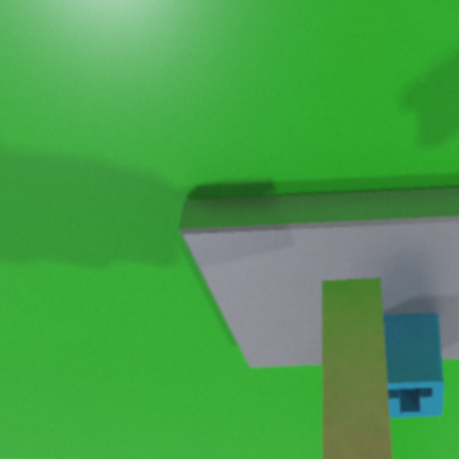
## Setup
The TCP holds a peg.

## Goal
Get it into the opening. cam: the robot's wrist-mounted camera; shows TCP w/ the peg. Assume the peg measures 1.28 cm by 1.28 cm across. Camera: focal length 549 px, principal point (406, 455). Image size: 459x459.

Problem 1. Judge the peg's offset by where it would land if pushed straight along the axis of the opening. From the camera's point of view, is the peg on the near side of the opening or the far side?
The near side.
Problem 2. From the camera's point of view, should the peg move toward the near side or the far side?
Toward the far side.
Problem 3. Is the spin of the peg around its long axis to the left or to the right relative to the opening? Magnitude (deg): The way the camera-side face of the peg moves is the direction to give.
right, 2 deg
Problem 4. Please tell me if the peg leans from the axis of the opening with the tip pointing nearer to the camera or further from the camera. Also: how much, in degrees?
0 deg
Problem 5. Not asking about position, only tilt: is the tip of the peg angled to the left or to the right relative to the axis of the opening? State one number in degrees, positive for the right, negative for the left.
-2
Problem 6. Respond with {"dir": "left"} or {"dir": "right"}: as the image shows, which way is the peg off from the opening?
{"dir": "left"}
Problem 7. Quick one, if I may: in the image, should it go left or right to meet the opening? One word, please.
right
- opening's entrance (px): (409, 400)
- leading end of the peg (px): (353, 296)
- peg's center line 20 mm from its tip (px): (356, 369)
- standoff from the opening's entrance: 2.0 mm
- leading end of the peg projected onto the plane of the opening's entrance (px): (353, 289)
